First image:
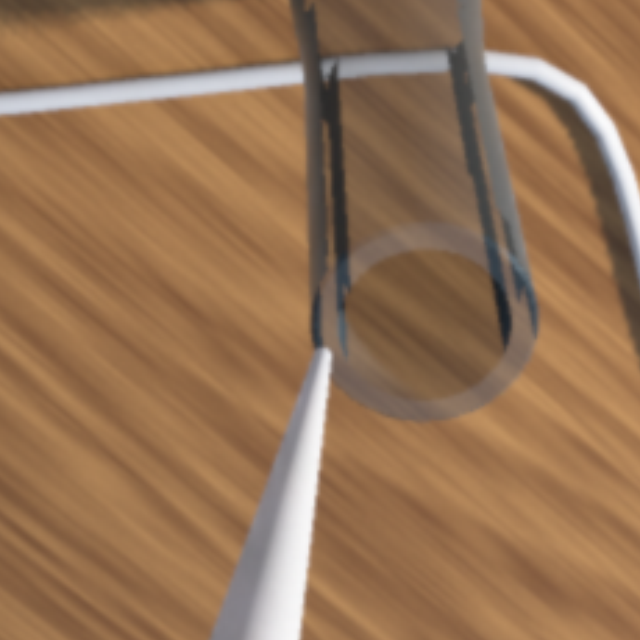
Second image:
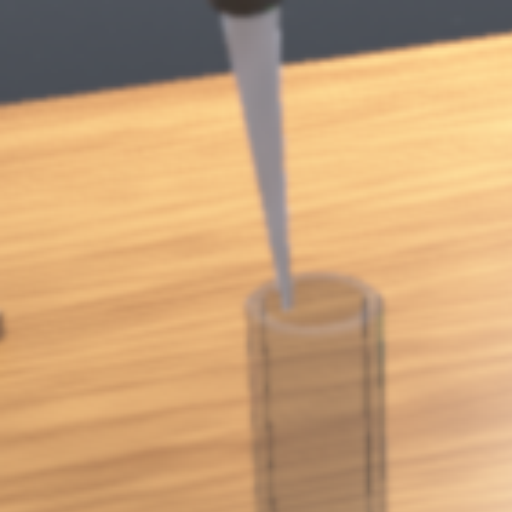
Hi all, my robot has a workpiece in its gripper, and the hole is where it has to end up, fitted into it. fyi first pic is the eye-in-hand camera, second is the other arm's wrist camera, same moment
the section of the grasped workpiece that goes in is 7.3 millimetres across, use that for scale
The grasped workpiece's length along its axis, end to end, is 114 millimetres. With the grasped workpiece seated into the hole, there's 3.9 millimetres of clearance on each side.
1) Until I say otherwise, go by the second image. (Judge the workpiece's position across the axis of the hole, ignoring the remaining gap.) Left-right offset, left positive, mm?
3.8 mm
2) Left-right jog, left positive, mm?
-3.8 mm
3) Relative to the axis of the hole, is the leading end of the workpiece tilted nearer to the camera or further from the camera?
further
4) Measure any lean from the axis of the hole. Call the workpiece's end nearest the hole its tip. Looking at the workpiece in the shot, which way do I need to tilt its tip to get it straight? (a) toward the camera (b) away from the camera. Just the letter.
a
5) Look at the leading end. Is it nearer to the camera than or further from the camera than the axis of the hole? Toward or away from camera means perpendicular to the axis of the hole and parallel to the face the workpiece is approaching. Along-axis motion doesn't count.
nearer
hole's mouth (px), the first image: [424, 325]
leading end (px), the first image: [322, 354]
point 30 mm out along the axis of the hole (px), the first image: [450, 540]
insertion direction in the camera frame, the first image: [0.00, -0.34, 0.94]
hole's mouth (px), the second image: [314, 301]
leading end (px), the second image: [287, 307]
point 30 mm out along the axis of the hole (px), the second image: [307, 108]
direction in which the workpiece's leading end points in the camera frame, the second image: [0.12, 0.85, 0.52]
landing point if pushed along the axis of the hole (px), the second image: [288, 329]
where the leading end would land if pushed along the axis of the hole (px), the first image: [321, 333]
